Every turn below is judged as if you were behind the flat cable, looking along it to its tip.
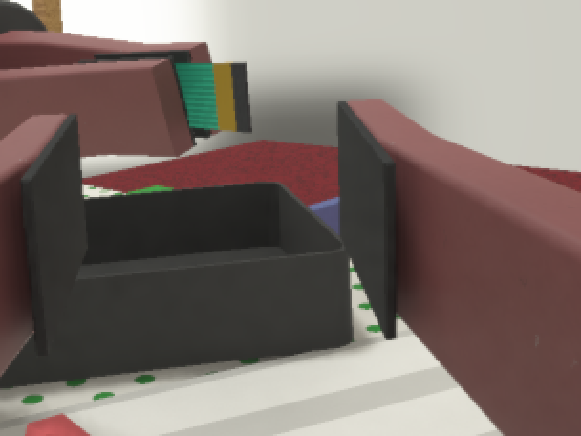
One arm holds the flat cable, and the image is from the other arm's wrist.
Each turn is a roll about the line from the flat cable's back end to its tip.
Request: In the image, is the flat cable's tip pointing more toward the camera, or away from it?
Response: toward

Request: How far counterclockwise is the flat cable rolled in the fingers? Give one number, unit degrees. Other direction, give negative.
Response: 13.3
